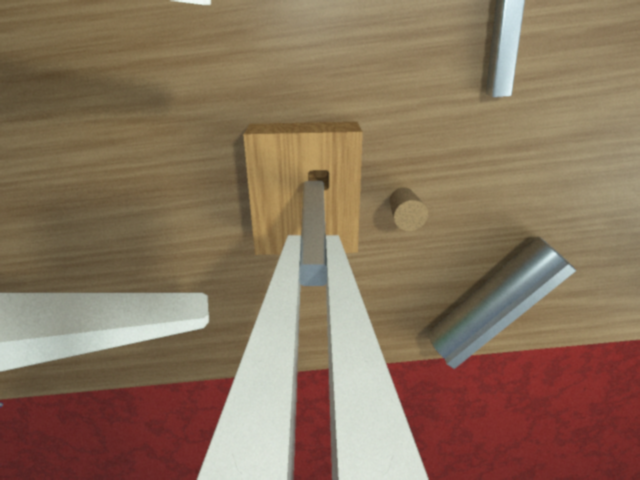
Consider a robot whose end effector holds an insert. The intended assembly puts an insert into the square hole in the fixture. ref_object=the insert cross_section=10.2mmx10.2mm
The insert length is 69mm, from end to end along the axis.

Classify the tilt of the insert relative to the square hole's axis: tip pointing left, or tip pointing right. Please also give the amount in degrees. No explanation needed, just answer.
right, 1°
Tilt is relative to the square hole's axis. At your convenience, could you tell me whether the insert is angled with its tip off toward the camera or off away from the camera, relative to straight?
Toward
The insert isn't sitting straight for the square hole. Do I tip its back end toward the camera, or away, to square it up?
Toward
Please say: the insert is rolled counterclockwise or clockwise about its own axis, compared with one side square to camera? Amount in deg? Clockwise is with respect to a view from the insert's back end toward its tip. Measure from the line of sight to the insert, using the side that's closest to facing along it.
0°
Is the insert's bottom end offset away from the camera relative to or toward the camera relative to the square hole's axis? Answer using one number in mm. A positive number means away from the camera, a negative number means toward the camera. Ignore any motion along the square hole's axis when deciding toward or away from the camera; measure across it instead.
3
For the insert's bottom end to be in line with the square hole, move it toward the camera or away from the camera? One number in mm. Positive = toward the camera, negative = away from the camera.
3
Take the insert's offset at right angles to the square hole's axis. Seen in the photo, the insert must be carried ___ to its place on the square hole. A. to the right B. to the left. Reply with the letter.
A
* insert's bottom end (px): x=313, y=190
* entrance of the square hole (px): x=318, y=180
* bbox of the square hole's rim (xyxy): [307, 169, 329, 190]
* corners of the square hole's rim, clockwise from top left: x=307, y=170, x=329, y=169, x=329, y=190, x=308, y=190
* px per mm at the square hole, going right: 1.9
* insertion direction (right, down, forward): [-0.01, -0.47, 0.88]
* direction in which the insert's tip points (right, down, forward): [0.00, -0.56, 0.83]
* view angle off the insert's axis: 27°
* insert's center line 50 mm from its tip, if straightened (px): x=315, y=235
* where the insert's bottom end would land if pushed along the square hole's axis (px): x=313, y=187
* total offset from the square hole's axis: 5 mm
